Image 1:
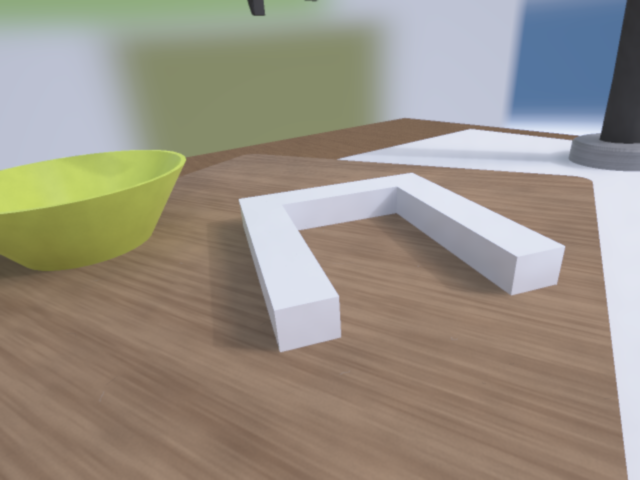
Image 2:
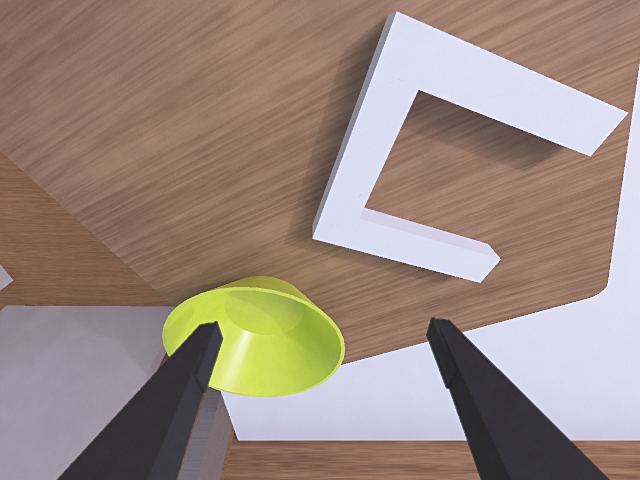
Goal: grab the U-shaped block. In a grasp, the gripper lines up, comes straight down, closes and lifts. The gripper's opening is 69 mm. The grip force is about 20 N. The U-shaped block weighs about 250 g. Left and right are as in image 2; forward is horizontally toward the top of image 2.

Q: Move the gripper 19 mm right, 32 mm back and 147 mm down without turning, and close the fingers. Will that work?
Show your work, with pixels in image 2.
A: Open fingertips: (302, 207) and (385, 205)
Their height above the table: 5 mm
Way in: clear.
The fingers overlap it by 18 mm from their tips.
Width at the pads: 32 mm
Once gripped, the pads press on it about 15° from head-on.
Weight: about 250 g
Center of mass: (426, 172), 67 mm horizontally from the middle of where it's gripped
The pads can hold that.
Answer: Yes
